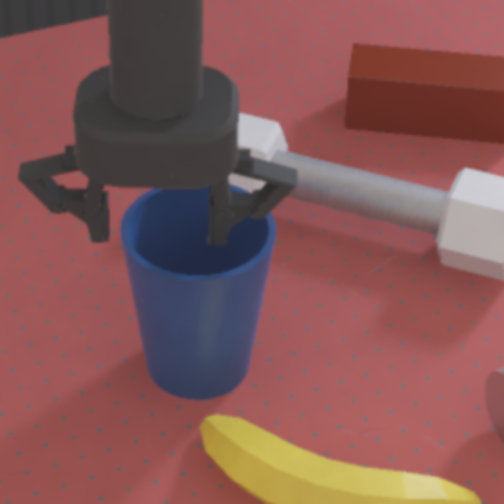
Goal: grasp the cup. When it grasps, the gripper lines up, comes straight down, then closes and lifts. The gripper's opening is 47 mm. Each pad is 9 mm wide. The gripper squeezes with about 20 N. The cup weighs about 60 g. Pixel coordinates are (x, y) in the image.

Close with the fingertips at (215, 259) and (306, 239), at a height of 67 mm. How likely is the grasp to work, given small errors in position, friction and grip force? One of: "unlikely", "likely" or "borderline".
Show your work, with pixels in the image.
Way in: clear.
The fingers overlap it by 22 mm from their tips.
Width at the pads: 5 mm
Once gripped, the pads press on it head-on.
Weight: about 60 g
Center of mass: (198, 301), 34 mm horizontally from the middle of where it's gripped
The pads can hold that.
Answer: likely
